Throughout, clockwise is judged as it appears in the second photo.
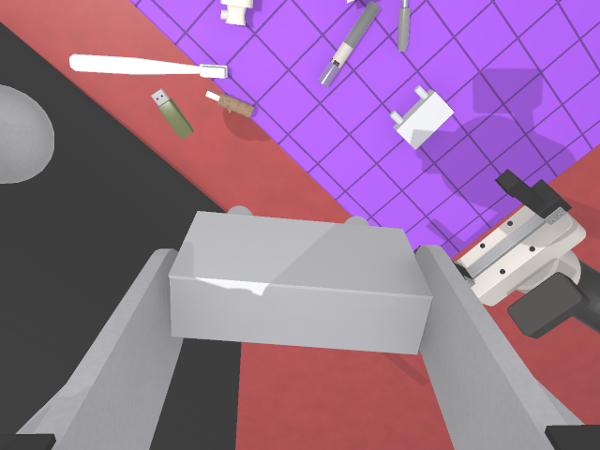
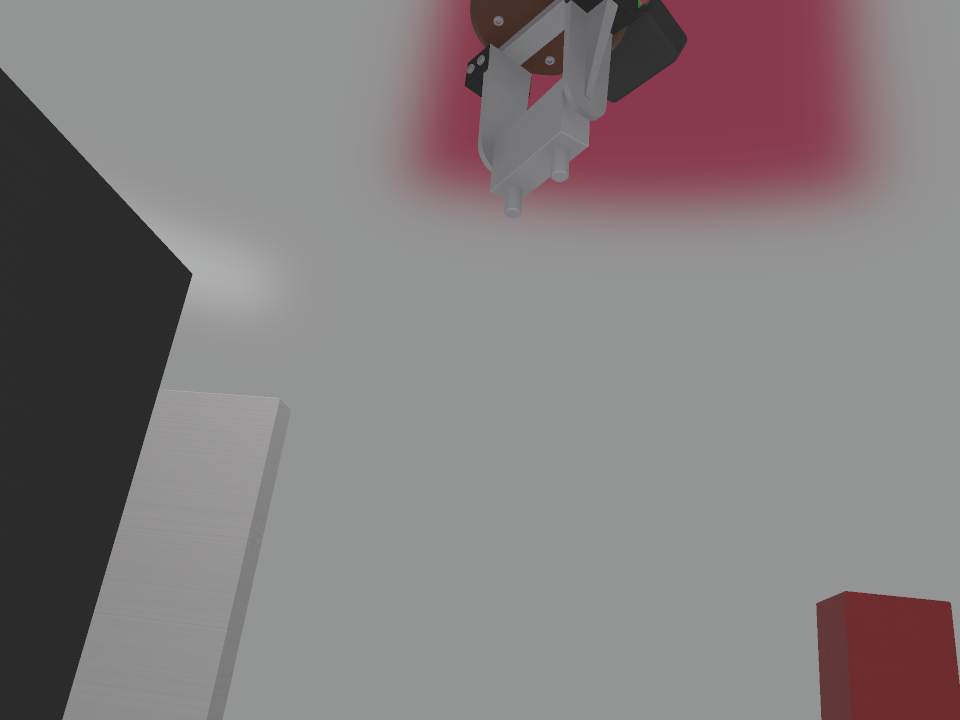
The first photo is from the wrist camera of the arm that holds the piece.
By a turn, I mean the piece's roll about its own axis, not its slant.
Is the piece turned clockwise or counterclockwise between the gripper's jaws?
Counterclockwise
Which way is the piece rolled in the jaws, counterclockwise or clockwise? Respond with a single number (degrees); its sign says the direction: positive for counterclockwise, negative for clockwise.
6
